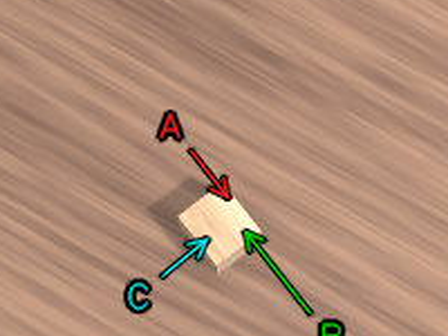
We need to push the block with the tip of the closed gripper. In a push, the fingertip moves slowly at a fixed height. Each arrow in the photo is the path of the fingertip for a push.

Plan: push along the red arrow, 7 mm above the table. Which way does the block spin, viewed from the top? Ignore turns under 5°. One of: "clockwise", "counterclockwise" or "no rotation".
clockwise

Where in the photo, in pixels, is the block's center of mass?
[220, 228]

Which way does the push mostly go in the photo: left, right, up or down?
down
